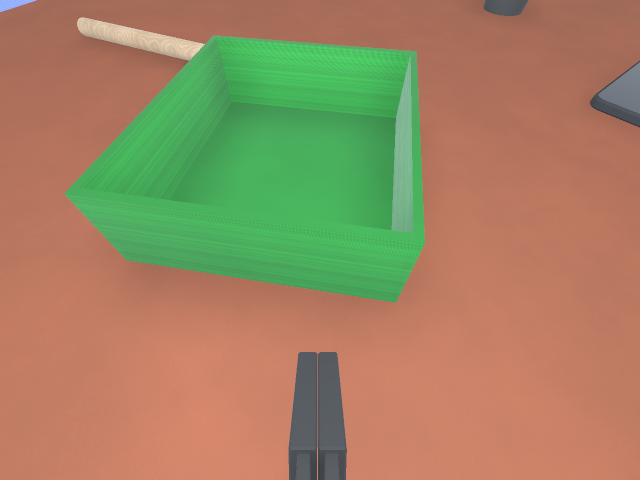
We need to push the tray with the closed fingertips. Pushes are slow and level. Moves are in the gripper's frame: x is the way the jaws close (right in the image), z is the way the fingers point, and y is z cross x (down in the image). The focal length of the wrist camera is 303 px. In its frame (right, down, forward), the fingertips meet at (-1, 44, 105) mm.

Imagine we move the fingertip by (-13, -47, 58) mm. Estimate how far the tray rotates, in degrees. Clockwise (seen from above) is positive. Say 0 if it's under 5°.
0

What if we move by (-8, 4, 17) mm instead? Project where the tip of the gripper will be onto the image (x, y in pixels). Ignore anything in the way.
(297, 347)

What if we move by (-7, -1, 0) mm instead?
(296, 365)
